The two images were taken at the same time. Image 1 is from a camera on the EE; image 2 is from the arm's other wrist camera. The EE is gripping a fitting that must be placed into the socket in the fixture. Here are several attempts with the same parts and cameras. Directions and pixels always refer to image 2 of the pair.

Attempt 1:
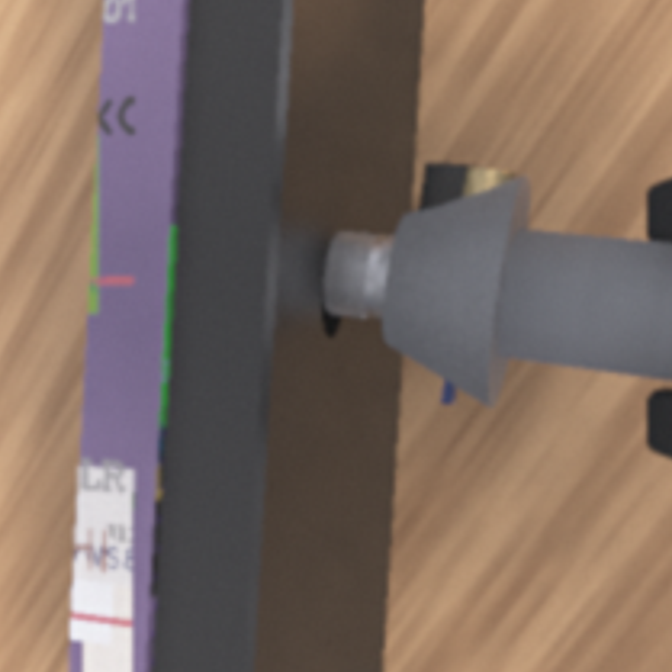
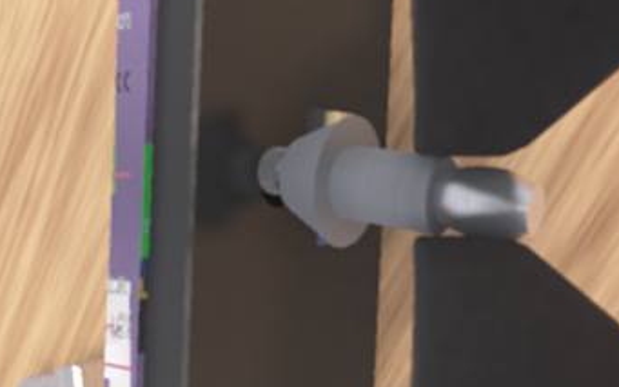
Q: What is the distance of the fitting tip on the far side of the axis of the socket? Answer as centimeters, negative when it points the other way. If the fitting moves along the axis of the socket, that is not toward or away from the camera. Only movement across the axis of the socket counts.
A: -0.2
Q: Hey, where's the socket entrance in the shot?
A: [278, 181]

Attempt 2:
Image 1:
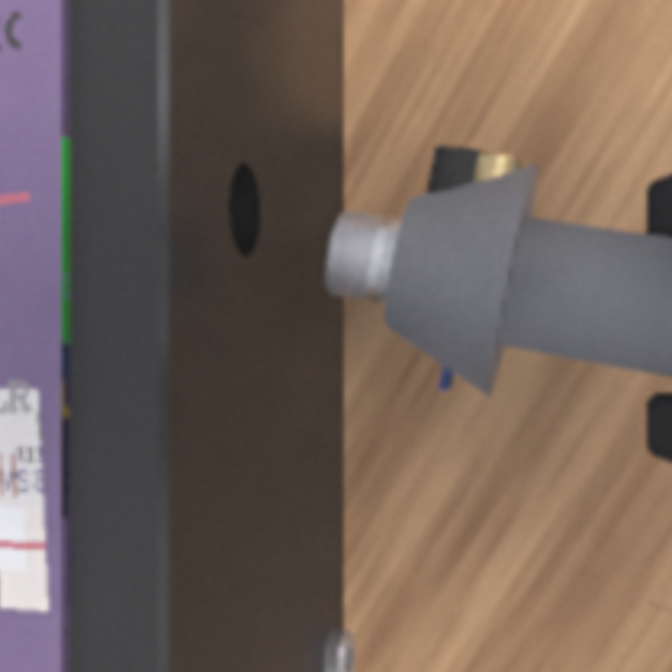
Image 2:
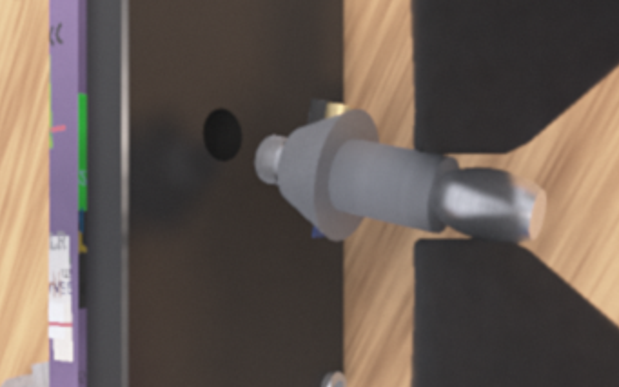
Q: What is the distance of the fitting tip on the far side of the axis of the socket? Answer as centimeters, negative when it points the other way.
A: 0.3
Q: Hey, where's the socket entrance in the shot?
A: [223, 134]
